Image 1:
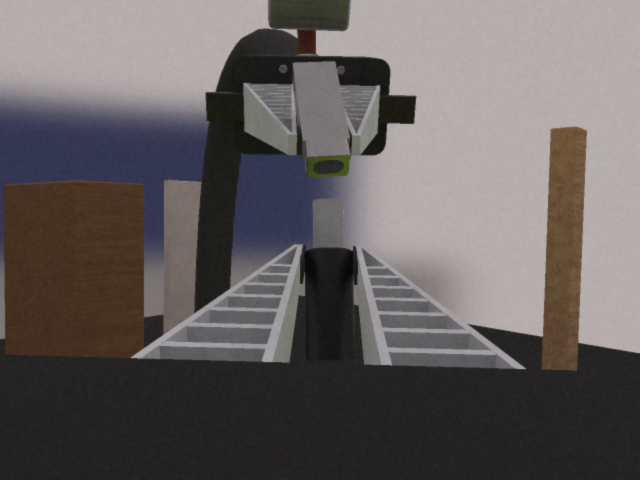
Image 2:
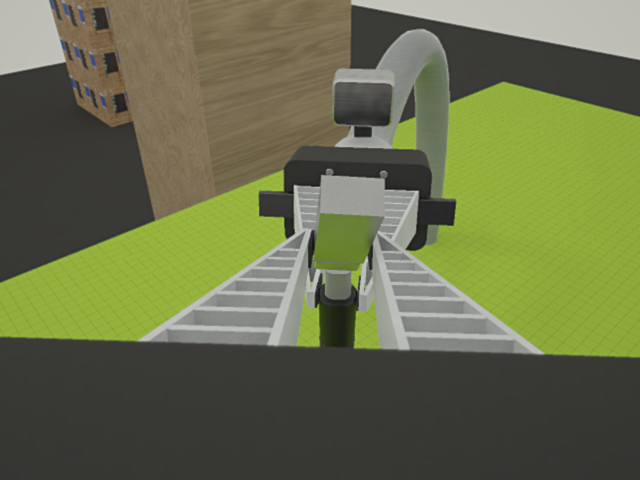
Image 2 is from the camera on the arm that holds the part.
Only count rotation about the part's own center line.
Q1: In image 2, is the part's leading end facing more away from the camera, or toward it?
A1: Away
